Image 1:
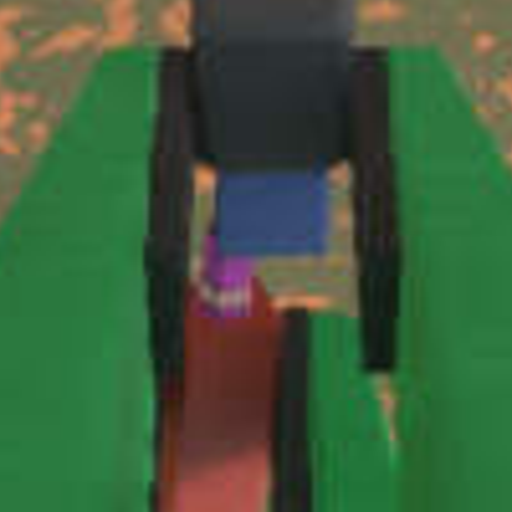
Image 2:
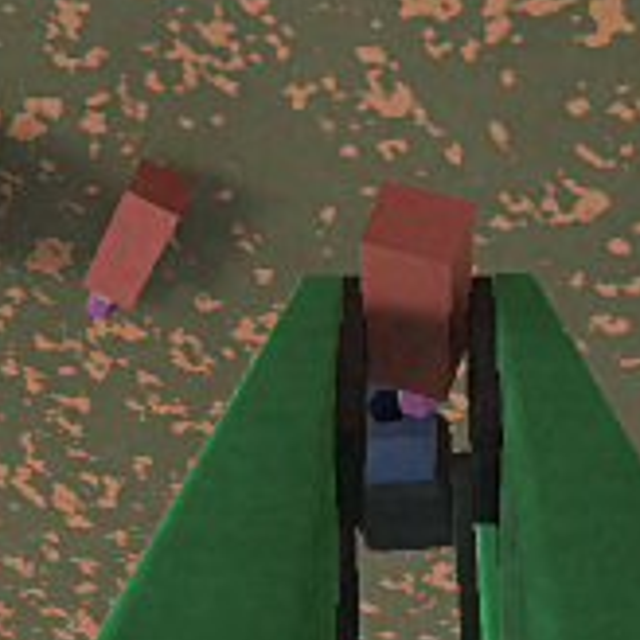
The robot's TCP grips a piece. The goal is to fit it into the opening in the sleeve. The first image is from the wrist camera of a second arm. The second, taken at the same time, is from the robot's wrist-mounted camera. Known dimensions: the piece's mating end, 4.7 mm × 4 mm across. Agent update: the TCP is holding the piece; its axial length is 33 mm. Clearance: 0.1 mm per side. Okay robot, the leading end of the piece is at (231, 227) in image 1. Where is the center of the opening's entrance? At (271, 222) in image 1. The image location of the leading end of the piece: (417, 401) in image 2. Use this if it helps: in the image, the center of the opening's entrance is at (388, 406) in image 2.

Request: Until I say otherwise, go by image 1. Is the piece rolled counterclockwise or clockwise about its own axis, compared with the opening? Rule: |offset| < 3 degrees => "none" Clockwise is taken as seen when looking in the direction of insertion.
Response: Clockwise
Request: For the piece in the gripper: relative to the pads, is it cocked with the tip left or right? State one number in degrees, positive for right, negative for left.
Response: 0
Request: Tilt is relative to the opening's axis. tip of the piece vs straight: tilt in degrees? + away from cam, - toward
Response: +5°
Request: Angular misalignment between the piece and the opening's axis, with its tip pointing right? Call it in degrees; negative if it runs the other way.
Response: +6
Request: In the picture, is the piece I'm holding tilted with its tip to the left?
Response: No
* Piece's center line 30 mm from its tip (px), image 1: (205, 485)
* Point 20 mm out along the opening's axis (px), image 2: (363, 292)
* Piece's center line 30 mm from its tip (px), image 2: (417, 240)
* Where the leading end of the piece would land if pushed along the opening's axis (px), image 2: (418, 403)
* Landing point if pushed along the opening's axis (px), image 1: (231, 222)
